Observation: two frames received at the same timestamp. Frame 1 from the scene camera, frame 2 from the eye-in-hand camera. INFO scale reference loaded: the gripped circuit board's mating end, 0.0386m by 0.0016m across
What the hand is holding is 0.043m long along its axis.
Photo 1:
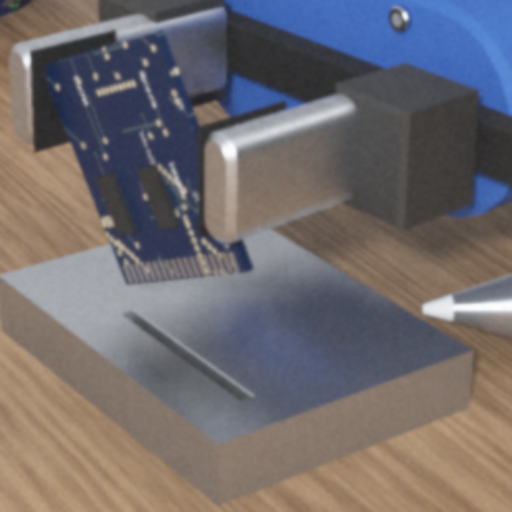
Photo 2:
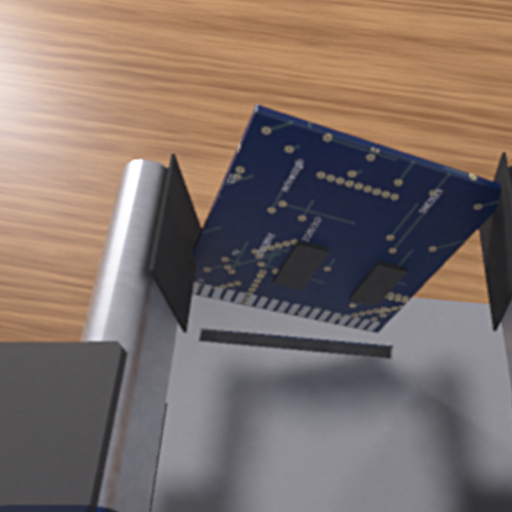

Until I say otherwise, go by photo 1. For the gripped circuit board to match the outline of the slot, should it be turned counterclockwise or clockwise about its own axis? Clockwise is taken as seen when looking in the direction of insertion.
clockwise
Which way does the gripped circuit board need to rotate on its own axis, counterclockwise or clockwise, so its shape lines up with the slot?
clockwise
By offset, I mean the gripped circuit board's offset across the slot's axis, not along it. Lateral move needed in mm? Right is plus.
-0.6 mm
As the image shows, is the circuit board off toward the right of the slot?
Yes
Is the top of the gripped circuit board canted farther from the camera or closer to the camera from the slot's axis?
farther
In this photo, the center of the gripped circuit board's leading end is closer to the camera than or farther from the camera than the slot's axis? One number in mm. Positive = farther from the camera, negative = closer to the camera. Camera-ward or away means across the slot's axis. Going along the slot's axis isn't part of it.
-0.9
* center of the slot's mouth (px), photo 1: (184, 352)
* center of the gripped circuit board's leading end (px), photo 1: (187, 277)
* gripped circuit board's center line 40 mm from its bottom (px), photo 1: (105, 66)
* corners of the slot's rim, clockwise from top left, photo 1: (121, 312), (132, 309), (252, 395), (241, 399)
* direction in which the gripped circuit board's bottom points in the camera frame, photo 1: [0.34, 0.93, 0.17]
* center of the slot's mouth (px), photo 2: (294, 343)
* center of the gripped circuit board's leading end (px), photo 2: (282, 310)
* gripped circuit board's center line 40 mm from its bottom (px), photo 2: (382, 167)
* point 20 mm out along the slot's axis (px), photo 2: (286, 299)
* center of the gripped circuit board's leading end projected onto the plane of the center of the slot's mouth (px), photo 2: (289, 343)
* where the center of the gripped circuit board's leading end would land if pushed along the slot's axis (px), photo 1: (188, 354)
